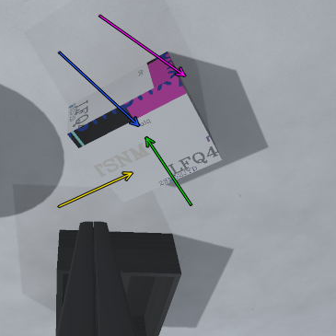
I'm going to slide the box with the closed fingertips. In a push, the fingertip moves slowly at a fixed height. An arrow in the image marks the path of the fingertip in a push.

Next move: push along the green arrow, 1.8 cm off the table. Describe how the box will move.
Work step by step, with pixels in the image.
The push goes from (190, 204) to (146, 138).
In the image, it goes mostly up.
The center of mass is at (143, 132). Projected to the push's height, it's at (144, 136).
The push's line passes through the center of mass.
Pushing up, through the center of mass, slides it with almost no turn.
Answer: It slides along with almost no turn.
